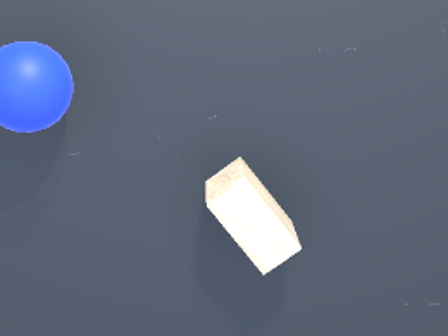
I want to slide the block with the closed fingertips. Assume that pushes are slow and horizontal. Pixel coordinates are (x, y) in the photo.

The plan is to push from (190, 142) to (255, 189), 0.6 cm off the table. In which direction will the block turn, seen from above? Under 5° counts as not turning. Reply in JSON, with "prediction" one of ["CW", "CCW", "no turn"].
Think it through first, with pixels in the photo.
In the photo, it goes mostly right.
The center of mass is at (251, 213). Projected to the push's height, it's at (249, 205).
The push's line passes above the center of mass.
Pushing right, above the center of mass, turns it clockwise.
Answer: {"prediction": "CW"}
